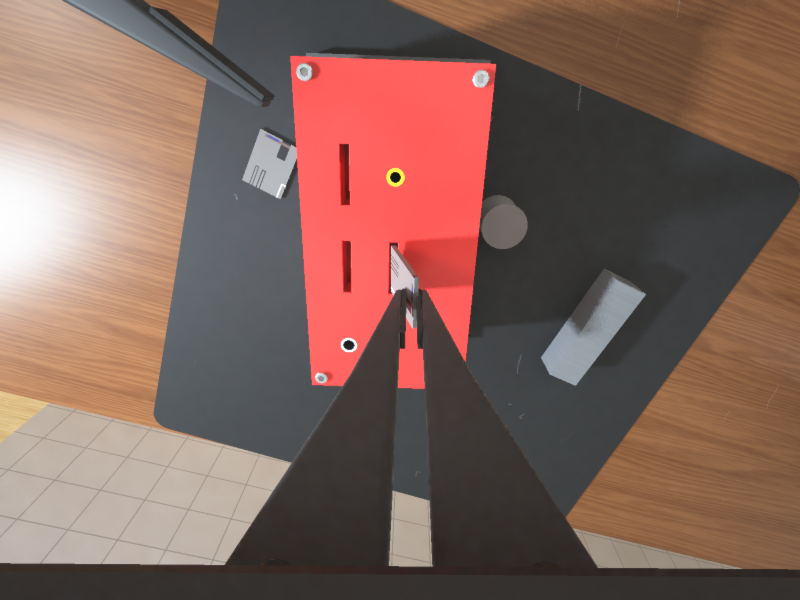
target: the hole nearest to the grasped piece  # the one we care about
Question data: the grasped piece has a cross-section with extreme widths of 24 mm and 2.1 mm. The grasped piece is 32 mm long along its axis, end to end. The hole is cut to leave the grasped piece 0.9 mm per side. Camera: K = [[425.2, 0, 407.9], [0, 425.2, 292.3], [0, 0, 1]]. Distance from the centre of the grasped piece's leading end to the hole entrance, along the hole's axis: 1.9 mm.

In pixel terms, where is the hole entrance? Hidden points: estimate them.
[393, 269]
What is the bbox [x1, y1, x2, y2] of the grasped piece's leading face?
[390, 245, 395, 291]
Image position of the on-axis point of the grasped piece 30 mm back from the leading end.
[414, 301]
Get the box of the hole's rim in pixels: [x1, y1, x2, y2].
[388, 242, 398, 294]
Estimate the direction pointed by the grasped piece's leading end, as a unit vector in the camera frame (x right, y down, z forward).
[-0.31, -0.49, 0.81]
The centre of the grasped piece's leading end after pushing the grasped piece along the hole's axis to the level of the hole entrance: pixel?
[393, 267]
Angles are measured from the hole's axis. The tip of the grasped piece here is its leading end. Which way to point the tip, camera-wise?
Away from the camera.
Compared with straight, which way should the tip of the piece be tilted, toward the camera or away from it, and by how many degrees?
Away from the camera, 5.4°
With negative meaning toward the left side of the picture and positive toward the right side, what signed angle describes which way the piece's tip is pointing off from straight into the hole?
-19.6°
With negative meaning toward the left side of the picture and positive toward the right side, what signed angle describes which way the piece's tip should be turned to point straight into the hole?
+19.6°
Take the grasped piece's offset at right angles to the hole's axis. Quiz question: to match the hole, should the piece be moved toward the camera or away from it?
Away from it
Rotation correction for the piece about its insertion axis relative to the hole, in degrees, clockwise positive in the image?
+2.0
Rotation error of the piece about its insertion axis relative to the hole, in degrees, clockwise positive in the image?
-2.0
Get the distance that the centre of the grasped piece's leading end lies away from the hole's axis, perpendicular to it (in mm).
1 mm
